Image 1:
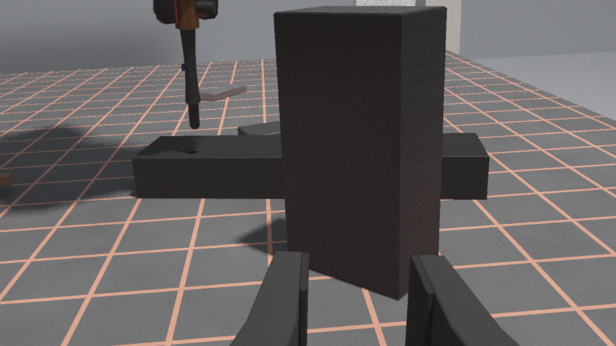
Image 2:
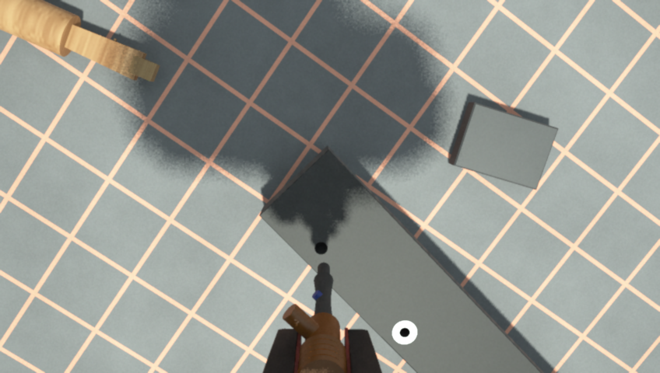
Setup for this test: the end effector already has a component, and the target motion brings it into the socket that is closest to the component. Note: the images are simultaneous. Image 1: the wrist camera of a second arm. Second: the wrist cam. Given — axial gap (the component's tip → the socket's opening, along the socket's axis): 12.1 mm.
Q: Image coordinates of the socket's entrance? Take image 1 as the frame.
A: (192, 152)
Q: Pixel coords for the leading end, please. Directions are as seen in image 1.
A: (195, 128)
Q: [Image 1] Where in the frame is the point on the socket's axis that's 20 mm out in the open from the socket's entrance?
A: (187, 110)
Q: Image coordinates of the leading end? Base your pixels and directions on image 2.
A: (323, 266)
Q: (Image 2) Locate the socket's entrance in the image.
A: (321, 248)
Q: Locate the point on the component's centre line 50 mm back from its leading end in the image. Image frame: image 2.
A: (322, 334)
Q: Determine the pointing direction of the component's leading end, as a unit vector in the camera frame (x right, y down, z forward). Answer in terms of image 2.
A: [-0.02, -0.28, 0.96]
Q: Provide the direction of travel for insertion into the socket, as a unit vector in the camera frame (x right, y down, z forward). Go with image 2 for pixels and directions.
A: [-0.04, -0.17, 0.98]
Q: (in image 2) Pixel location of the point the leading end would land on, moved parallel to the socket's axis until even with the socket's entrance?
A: (323, 257)
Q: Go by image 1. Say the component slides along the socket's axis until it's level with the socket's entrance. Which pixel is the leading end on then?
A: (197, 153)
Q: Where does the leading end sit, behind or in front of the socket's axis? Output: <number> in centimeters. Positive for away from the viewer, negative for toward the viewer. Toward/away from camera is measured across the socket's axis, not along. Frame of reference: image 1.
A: -0.3
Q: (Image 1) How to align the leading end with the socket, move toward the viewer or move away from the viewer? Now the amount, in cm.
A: Away, 0.3 cm
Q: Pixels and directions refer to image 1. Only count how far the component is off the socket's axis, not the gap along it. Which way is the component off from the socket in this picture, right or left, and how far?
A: Right, 3 mm
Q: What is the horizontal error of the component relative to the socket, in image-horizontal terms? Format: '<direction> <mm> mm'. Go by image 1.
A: right 3 mm
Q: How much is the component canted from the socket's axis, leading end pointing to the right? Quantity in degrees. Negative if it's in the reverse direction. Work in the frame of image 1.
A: -2
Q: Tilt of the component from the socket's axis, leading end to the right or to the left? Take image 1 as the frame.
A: Left
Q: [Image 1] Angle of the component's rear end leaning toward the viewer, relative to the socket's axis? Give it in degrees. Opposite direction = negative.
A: 6
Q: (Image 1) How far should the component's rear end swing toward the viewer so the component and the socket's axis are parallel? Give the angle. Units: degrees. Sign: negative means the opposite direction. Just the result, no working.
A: -6
